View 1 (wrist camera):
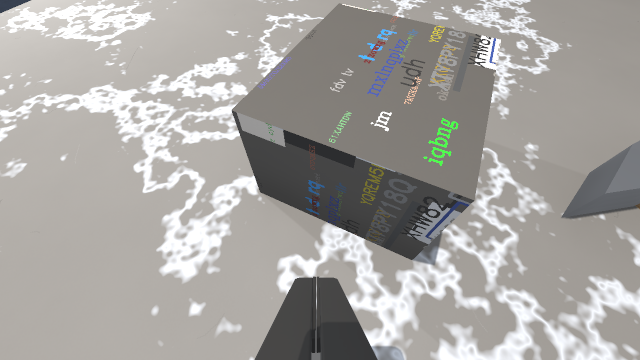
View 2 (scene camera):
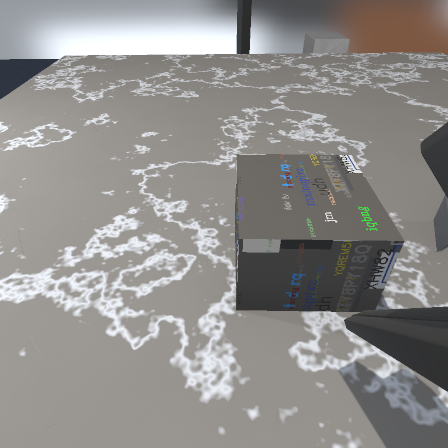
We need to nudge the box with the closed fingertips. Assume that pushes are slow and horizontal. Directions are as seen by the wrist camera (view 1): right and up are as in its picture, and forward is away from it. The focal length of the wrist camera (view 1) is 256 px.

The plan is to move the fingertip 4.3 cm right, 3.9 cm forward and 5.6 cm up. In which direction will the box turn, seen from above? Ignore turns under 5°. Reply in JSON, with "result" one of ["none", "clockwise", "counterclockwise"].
{"result": "counterclockwise"}

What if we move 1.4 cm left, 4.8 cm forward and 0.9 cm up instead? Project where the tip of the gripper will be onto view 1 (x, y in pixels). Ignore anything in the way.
[291, 227]

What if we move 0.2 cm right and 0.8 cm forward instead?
[321, 273]

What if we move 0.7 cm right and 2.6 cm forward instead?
[333, 258]

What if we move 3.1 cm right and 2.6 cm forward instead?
[390, 258]
